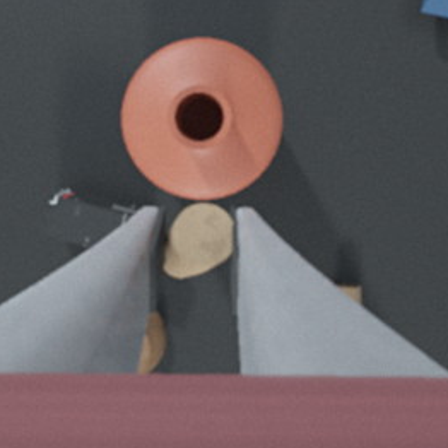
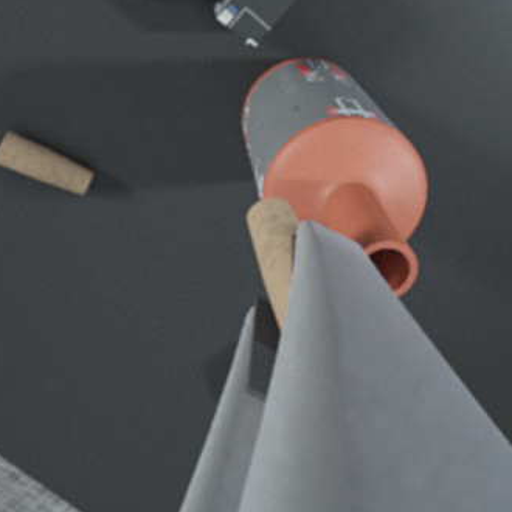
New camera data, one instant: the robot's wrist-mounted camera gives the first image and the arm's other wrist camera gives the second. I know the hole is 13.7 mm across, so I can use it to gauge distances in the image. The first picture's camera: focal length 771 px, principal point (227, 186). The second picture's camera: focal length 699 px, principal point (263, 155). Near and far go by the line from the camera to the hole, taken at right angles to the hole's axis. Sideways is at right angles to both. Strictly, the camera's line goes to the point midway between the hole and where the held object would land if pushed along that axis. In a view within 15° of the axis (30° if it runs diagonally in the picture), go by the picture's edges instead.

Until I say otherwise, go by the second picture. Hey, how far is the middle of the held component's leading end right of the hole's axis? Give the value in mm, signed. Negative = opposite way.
-21.0

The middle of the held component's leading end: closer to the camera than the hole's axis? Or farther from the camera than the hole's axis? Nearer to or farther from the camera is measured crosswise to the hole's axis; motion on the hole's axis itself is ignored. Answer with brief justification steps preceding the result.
Tip at (268, 214), hole at (384, 271)
Gap along the axis ≈ 7.7 mm
Pushed straight in, it lands at (265, 201)
Its miss has a component of 109.9 px closer to the camera
Scale that way ≈ 3.49 px/mm
Offset = 109.9 / 3.49 = 31.5 mm
So: closer

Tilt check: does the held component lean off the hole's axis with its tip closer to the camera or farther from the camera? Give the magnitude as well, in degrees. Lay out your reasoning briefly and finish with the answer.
Tip at (268, 214)
10 mm back along its center line: (281, 244)
If it were straight, that would be at (273, 234)
The difference has a component of 13.6 px farther from the camera
At about 4.01 px/mm, that's 13.6 / 4.01 = 3.4 mm
Its rear end leans asin(3.4 / 10) = 20° that way, so its tip points closer to the camera
So: 20° closer
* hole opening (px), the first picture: (199, 117)
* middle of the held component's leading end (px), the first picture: (180, 257)
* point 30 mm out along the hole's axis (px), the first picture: (196, 115)
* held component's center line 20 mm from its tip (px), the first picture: (192, 246)
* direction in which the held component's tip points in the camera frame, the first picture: [-0.20, 0.22, 0.95]
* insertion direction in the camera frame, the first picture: [-0.02, -0.07, 1.00]
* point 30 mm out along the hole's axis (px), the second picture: (420, 340)
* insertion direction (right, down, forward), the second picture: [-0.10, -0.35, 0.93]
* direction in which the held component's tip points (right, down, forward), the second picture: [-0.28, -0.60, 0.75]
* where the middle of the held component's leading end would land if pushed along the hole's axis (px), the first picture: (181, 253)

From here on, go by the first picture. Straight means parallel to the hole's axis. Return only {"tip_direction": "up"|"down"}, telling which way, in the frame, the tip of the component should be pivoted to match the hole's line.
{"tip_direction": "up"}
